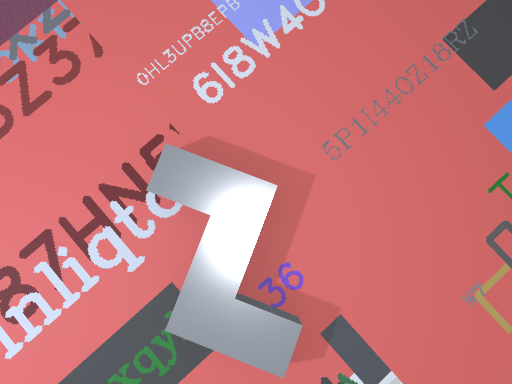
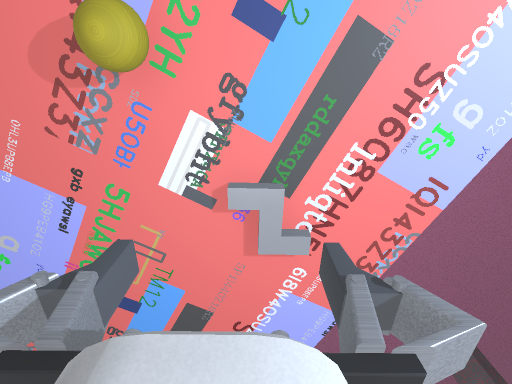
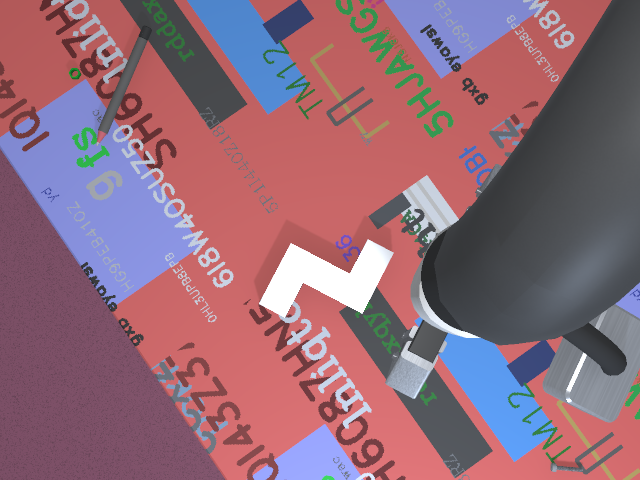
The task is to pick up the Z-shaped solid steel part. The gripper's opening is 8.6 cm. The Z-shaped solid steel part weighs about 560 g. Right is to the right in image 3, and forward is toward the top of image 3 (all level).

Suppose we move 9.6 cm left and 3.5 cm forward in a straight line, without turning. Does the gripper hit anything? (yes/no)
no
